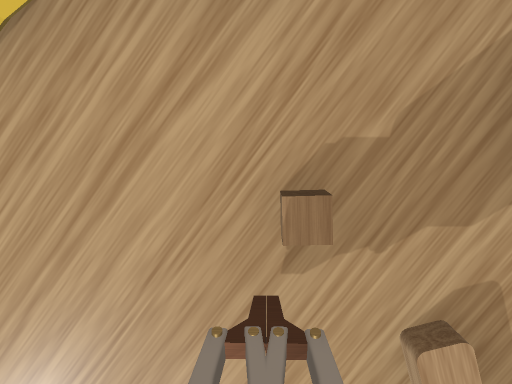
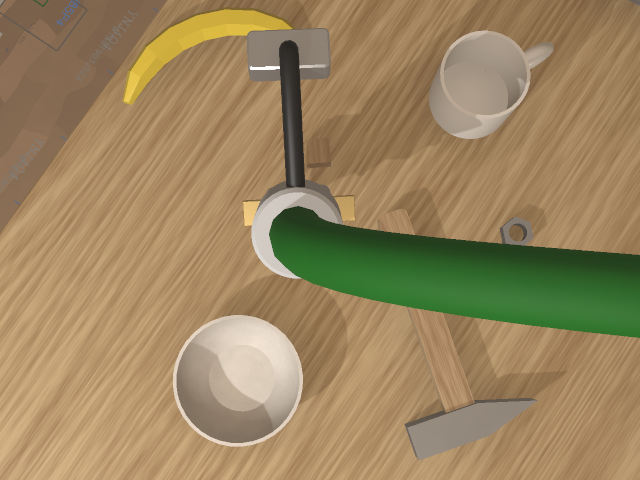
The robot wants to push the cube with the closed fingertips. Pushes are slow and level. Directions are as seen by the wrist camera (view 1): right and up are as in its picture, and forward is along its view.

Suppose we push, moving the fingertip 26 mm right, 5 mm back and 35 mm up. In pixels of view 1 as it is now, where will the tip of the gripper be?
(322, 230)

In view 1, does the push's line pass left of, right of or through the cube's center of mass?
Right of it

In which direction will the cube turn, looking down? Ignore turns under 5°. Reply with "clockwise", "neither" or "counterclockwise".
counterclockwise

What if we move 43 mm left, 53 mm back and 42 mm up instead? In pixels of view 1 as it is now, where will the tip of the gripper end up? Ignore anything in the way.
(141, 225)

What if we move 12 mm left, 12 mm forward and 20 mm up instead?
(241, 256)

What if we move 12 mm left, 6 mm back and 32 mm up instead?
(240, 238)
